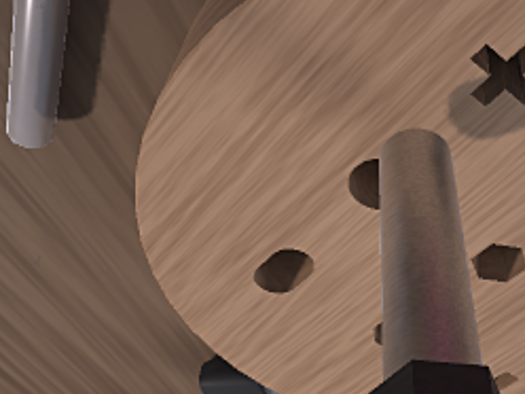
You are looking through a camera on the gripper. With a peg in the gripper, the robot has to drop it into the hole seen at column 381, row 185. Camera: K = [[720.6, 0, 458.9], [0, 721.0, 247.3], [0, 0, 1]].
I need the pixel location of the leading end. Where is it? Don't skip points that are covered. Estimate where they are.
(415, 159)

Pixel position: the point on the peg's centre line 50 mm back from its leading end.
(432, 360)

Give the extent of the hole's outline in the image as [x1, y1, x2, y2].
[348, 158, 415, 209]

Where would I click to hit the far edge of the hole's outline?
(381, 210)

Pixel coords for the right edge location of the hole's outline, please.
(415, 186)

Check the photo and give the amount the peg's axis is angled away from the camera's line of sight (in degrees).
35 deg

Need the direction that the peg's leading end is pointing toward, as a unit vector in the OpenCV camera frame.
[-0.09, -0.67, 0.74]

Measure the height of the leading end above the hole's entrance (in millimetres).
9 mm

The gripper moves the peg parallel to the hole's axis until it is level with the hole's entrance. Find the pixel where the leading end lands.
(415, 131)

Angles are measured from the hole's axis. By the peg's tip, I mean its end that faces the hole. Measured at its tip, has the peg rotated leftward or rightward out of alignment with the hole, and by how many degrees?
Leftward, 3°

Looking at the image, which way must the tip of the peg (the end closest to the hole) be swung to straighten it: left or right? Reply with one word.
right

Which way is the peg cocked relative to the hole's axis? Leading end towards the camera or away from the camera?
away

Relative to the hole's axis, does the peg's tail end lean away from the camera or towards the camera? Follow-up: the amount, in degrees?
towards, 3 deg

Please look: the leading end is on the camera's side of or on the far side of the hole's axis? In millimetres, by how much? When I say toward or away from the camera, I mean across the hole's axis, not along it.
camera's side, 15 mm

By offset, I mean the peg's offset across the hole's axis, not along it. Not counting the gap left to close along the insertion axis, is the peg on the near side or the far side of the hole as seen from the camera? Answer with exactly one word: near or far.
near
